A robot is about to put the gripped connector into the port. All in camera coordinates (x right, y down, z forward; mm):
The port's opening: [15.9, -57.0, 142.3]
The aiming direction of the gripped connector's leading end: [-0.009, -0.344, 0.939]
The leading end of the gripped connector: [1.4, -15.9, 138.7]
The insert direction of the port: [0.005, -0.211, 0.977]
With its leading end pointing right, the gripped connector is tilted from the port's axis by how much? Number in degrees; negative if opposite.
-0.8
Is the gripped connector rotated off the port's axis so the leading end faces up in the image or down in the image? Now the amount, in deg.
7.9° up
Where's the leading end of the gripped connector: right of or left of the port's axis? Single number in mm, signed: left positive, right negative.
14.5
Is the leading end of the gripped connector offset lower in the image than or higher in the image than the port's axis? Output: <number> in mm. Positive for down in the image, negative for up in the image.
39.5
